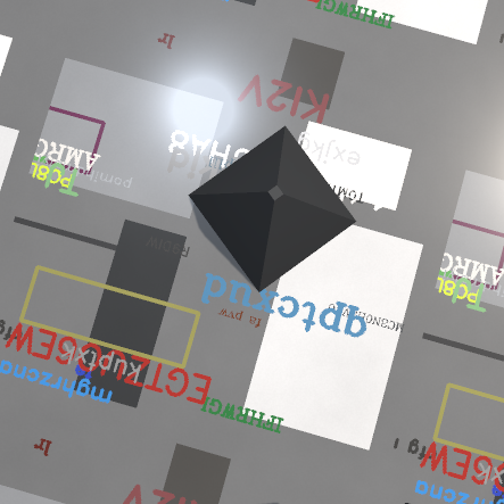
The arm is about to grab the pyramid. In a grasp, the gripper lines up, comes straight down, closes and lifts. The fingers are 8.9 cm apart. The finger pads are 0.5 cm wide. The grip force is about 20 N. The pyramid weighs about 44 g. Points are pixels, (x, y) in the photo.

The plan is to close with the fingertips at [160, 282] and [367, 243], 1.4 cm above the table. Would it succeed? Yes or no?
No
